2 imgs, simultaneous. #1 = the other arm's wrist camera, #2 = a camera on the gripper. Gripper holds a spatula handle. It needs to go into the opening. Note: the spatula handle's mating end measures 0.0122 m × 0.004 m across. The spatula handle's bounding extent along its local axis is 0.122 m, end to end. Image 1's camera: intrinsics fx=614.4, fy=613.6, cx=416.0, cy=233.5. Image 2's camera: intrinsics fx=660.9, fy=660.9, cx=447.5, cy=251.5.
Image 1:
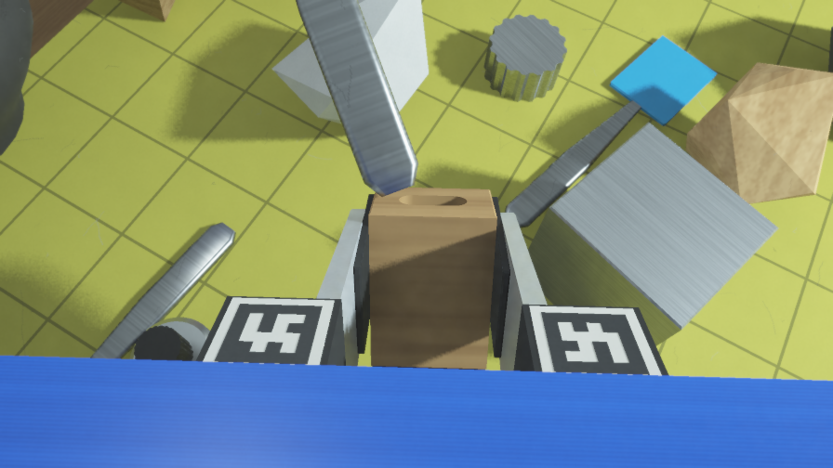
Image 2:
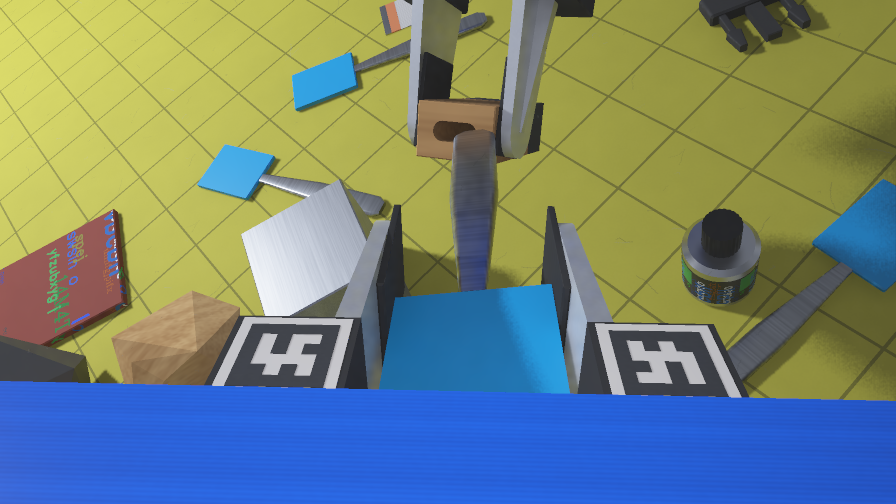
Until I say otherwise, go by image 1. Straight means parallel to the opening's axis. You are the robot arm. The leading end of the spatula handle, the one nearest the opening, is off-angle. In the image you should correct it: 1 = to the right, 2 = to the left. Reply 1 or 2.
2
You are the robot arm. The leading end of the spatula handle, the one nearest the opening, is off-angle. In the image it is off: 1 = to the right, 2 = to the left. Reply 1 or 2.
1
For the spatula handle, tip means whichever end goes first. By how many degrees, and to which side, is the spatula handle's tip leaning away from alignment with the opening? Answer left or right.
22 degrees, right
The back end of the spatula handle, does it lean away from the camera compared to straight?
Yes
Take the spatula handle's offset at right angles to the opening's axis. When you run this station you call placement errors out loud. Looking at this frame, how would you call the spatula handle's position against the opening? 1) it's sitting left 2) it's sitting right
1
